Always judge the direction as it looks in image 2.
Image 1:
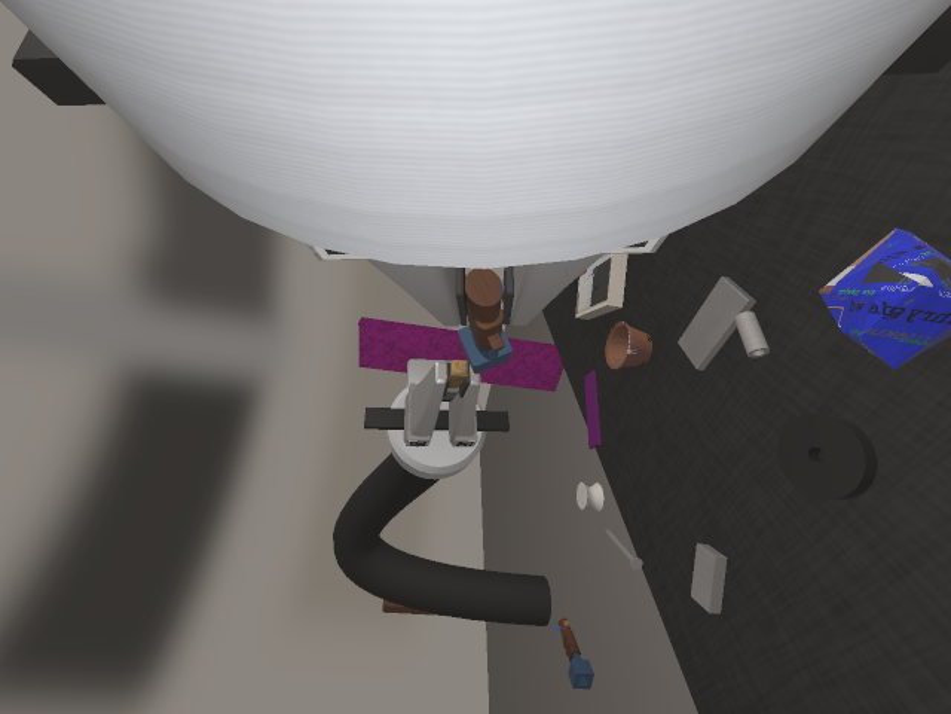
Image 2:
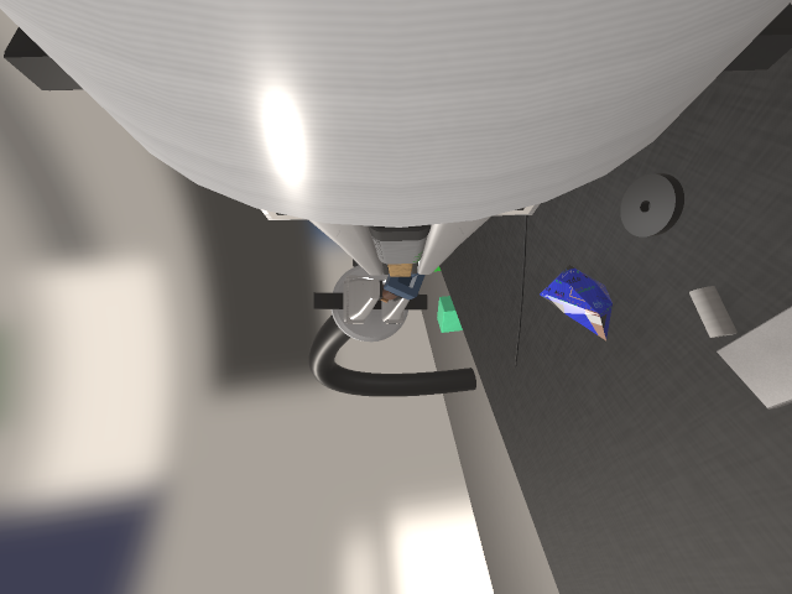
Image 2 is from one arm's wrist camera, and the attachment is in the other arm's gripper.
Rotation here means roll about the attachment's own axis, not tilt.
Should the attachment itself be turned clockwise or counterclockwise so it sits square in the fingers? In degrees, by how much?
counterclockwise, 22.9 degrees
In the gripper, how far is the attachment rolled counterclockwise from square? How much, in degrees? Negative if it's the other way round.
-22.9
